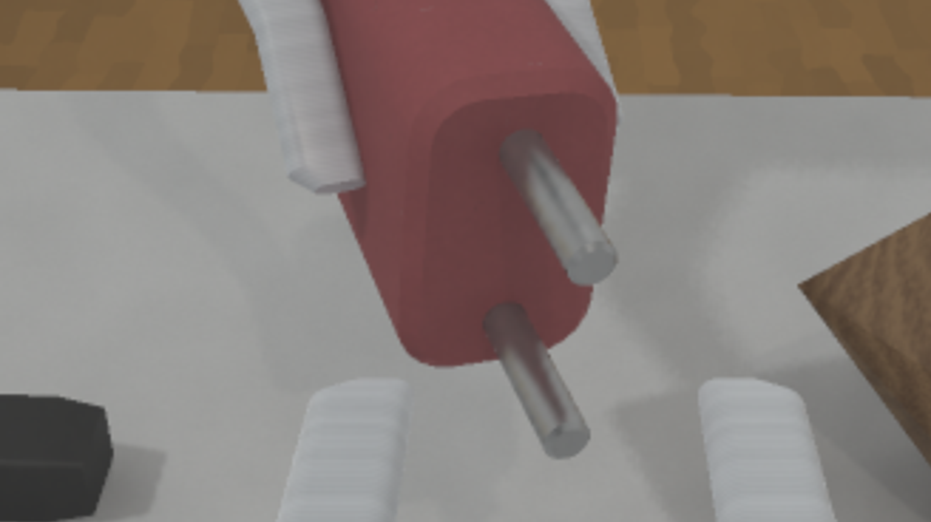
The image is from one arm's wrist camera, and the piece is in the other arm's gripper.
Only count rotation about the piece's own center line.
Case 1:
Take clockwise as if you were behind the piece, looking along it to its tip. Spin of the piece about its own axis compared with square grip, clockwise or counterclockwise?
counterclockwise
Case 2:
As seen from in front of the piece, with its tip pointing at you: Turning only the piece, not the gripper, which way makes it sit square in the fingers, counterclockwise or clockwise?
counterclockwise
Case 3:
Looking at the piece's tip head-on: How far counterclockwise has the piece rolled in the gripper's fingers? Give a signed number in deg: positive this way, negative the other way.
-4
